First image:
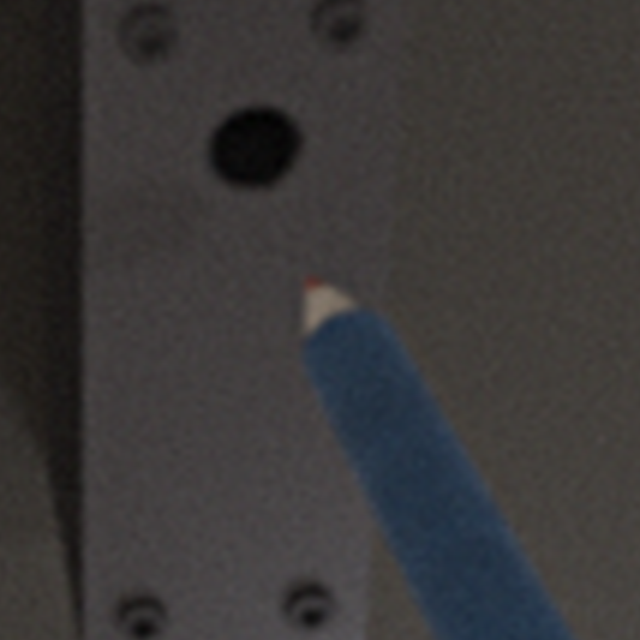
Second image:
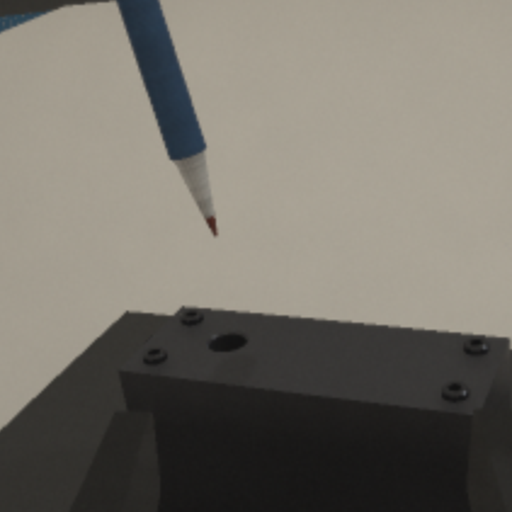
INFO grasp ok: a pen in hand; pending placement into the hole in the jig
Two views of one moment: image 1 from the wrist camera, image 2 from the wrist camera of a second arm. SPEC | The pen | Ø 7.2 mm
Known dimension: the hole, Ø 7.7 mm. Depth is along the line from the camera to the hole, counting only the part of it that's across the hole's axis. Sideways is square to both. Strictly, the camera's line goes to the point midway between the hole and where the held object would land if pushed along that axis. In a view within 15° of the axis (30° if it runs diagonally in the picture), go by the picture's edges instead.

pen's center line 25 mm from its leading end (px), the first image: (371, 393)
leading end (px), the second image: (216, 236)
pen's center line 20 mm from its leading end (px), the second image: (183, 137)
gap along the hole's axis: 22 mm
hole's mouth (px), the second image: (227, 341)
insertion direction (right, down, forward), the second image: [0.09, 0.85, 0.51]
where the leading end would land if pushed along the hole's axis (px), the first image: (266, 155)
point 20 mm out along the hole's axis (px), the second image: (212, 249)

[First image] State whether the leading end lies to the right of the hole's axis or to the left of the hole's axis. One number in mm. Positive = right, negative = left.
1
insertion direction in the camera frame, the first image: [-0.03, -0.57, 0.82]
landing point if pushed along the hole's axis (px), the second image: (232, 339)
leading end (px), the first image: (312, 282)

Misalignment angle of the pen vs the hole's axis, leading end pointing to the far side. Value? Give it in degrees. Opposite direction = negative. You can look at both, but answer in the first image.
10

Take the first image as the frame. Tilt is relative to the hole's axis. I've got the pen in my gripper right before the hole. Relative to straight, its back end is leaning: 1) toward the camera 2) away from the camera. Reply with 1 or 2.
1
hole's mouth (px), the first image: (255, 150)
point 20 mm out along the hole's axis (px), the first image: (295, 261)
